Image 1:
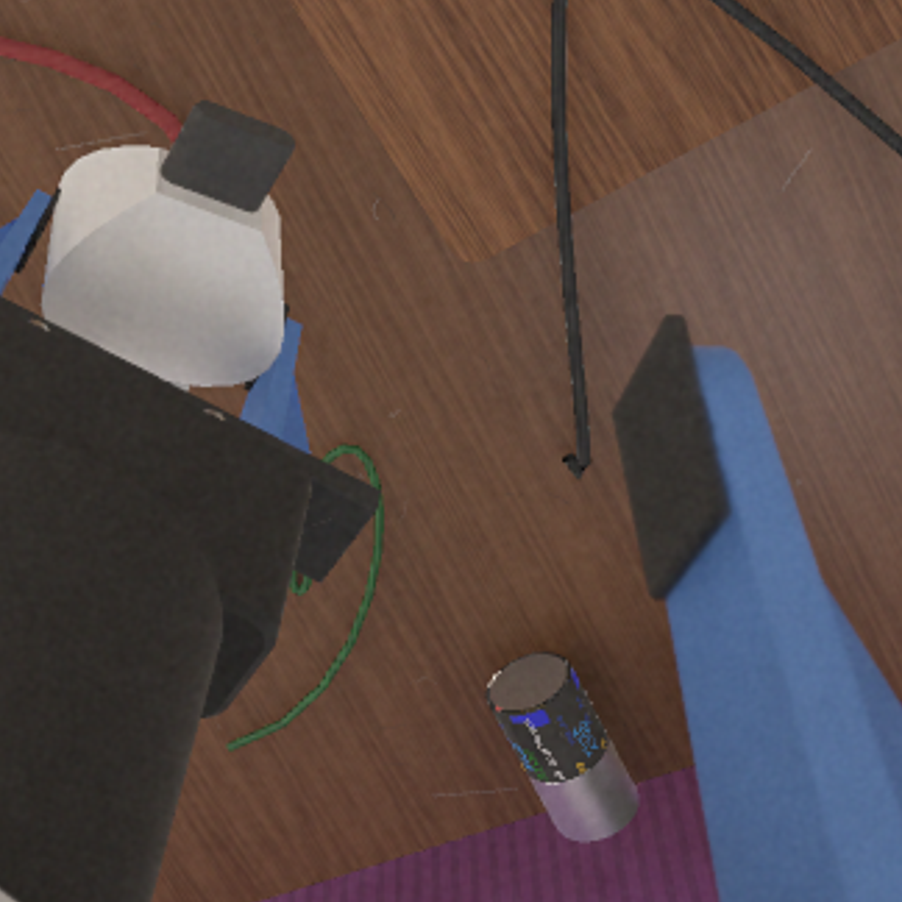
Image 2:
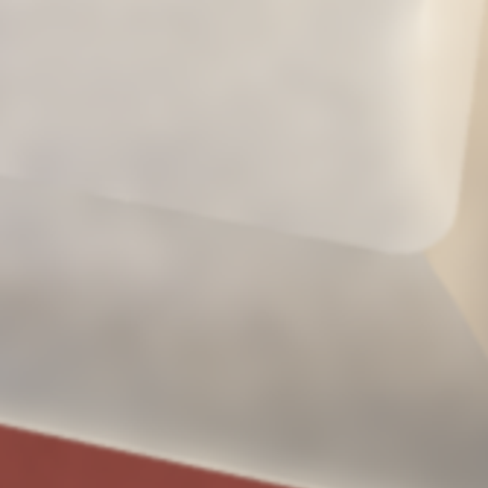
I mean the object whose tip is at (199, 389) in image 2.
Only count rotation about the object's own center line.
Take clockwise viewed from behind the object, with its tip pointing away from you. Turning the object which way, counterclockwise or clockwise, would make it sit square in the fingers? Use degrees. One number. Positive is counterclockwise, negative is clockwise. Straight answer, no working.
12
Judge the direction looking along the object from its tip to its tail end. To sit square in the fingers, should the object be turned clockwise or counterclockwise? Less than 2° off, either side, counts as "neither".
Clockwise
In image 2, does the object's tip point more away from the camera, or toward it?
Away
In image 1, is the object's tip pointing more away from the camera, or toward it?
Toward
